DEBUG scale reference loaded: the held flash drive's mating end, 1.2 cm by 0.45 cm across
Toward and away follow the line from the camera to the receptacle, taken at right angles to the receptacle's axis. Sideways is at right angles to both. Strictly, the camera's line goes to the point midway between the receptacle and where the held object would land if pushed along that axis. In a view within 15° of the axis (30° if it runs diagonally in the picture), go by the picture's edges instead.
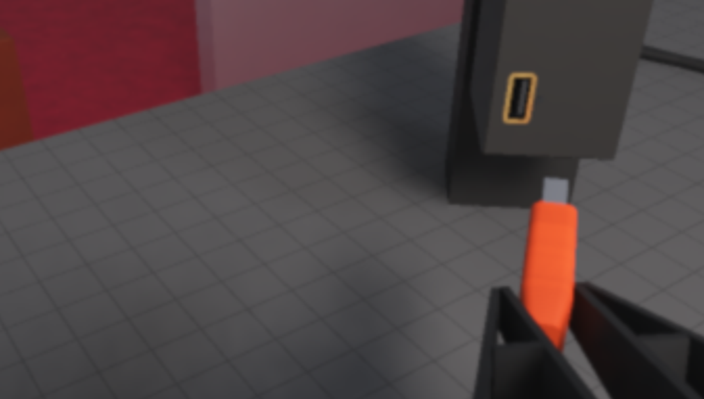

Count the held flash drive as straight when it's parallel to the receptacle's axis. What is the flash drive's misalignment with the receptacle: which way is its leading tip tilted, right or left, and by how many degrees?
Right, 11 degrees

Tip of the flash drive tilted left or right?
Right

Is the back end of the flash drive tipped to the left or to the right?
left

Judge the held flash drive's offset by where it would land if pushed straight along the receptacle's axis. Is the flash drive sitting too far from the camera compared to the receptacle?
No

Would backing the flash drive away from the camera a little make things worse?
No
